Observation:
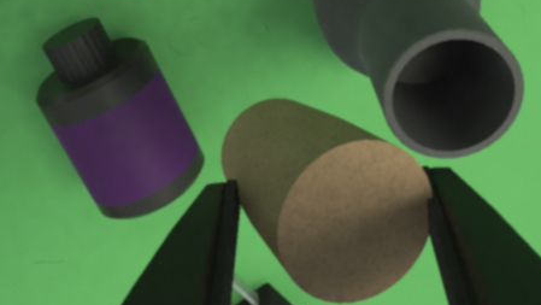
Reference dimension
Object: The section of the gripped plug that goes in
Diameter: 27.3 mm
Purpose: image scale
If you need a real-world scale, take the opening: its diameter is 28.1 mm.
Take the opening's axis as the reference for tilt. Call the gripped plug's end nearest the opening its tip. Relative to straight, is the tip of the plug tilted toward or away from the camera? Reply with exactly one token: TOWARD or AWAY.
AWAY
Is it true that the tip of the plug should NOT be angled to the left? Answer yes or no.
yes
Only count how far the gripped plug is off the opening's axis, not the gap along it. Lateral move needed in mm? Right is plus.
41.0 mm
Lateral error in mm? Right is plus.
-41.0 mm
